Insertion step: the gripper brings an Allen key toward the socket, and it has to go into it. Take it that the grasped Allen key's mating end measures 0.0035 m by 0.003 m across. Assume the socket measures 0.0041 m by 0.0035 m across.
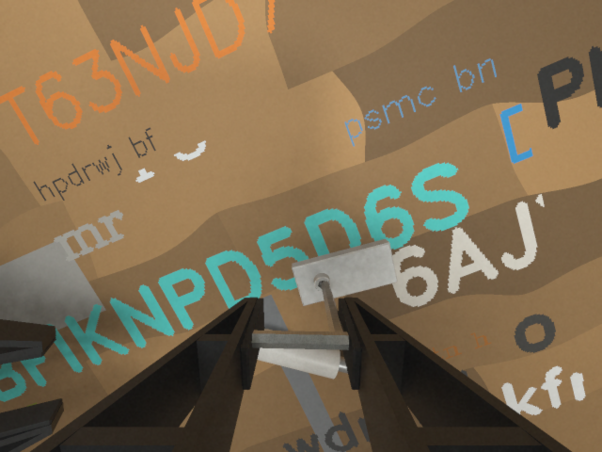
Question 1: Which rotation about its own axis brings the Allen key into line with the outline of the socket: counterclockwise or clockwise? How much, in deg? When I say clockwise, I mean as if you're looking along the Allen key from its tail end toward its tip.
Can't tell exactly from this view: somewhere between 8 deg counterclockwise and 38 deg counterclockwise. A closer look or another angle would help.

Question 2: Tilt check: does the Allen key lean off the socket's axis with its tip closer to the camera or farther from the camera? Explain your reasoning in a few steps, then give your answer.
If it were straight, the Allen key would be seen about 25° from end-on
It's seen about 13° from end-on
Its tail end leans 25 - 13 = 12° closer to the camera, so its tip points farther from the camera
Answer: Farther
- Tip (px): (325, 284)
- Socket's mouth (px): (322, 284)
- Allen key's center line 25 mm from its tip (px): (329, 302)
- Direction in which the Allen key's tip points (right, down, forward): [0.04, 0.00, 1.00]
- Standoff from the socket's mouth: 0.4 mm
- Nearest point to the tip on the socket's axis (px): (322, 285)
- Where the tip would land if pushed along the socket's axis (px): (325, 284)
